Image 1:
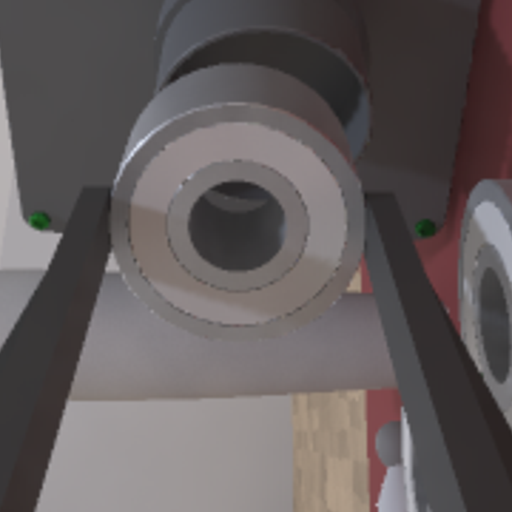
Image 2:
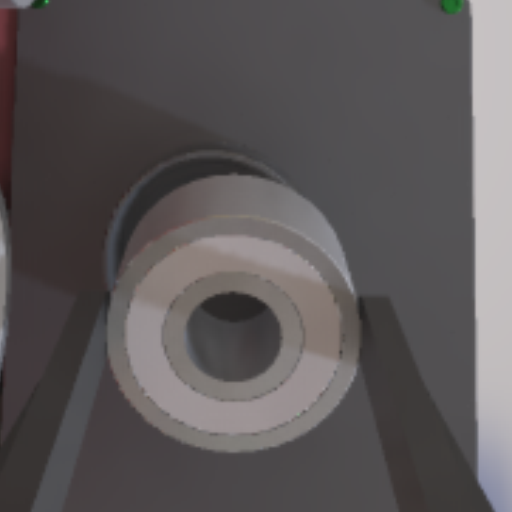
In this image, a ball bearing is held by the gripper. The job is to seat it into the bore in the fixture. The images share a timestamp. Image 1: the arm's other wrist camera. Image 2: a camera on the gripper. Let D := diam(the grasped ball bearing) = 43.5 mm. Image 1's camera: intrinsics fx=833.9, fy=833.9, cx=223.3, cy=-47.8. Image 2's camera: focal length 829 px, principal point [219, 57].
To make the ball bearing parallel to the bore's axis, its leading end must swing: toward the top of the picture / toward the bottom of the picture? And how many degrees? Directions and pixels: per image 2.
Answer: Down, 16°

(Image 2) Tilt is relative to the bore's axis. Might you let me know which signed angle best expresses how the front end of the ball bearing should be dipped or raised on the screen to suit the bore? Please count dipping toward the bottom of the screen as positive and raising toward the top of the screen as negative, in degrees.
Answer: +16°

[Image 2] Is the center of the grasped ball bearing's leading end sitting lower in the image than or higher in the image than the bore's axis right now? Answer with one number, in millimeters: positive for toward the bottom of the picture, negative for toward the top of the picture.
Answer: 2

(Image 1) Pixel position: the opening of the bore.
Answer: [263, 121]

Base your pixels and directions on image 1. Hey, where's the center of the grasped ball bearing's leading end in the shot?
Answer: [238, 172]

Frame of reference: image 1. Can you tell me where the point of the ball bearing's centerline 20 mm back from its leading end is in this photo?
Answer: [237, 224]

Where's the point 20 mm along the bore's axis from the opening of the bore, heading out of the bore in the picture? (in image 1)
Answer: [265, 187]

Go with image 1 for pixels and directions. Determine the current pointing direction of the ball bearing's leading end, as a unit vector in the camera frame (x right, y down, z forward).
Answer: [0.02, -0.18, 0.98]

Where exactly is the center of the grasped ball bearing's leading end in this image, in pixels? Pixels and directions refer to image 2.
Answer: [233, 282]

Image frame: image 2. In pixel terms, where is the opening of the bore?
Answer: [210, 260]

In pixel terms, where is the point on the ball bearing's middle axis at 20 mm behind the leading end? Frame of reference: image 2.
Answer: [233, 335]

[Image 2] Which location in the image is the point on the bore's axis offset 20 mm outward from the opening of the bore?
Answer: [206, 276]

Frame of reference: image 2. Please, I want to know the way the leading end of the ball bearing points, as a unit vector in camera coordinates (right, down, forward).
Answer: [0.02, -0.18, 0.98]

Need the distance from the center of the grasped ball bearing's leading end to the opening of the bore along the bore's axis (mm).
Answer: 18 mm

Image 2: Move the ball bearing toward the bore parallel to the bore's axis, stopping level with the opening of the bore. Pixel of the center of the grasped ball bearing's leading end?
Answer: [234, 268]

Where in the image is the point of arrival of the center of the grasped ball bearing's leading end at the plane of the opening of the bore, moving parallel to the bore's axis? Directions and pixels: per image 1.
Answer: [238, 115]
